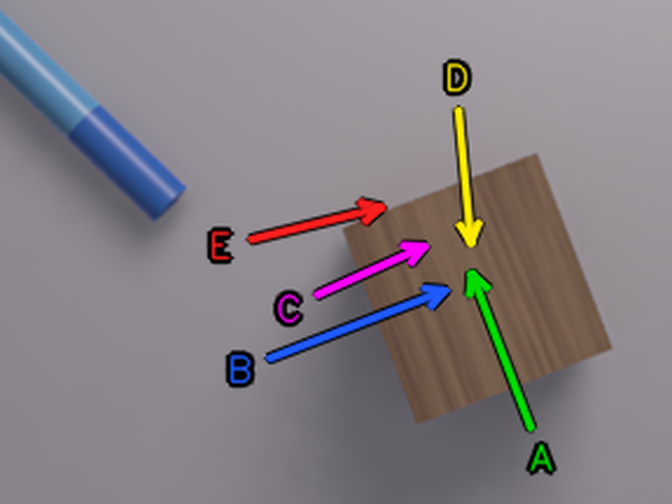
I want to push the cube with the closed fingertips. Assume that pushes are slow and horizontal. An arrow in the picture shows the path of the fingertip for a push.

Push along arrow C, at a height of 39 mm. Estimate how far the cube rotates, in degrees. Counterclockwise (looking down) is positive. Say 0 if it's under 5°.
-28
